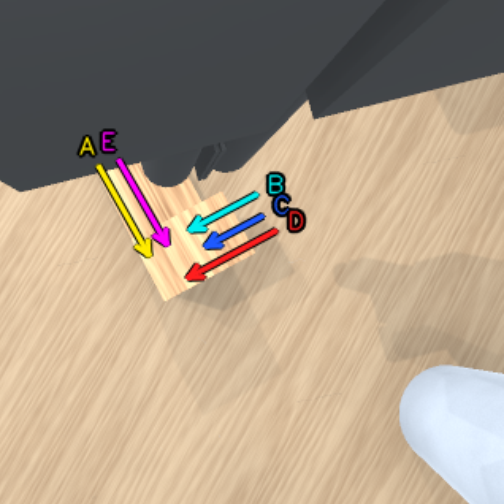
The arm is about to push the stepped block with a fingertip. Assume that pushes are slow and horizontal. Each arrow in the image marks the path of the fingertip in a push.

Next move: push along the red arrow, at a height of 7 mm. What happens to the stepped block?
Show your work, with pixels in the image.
The push goes from [275, 231] to [188, 277].
In the image, it goes mostly left.
The center of mass is at [177, 233]. Projected to the push's height, it's at [174, 236].
The push's line passes below the center of mass.
Pushing left, below the center of mass, turns it clockwise.
Answer: It slides, and turns clockwise by about 50° (seen from above).
